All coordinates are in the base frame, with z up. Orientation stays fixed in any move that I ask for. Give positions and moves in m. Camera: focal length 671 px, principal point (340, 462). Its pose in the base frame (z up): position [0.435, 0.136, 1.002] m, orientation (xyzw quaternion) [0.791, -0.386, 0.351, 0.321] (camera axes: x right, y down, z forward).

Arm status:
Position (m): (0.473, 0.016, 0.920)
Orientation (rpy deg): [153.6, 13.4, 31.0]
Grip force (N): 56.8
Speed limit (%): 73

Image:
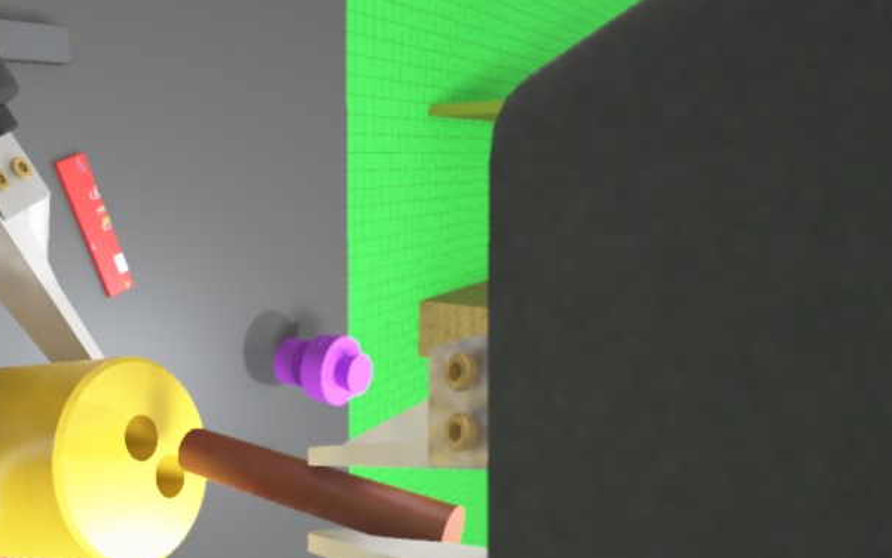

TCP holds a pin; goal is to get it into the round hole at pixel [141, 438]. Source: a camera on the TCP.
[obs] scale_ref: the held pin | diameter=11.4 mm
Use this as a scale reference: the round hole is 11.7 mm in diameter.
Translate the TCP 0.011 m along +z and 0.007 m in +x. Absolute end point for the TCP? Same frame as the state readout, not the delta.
(0.480, 0.016, 0.931)
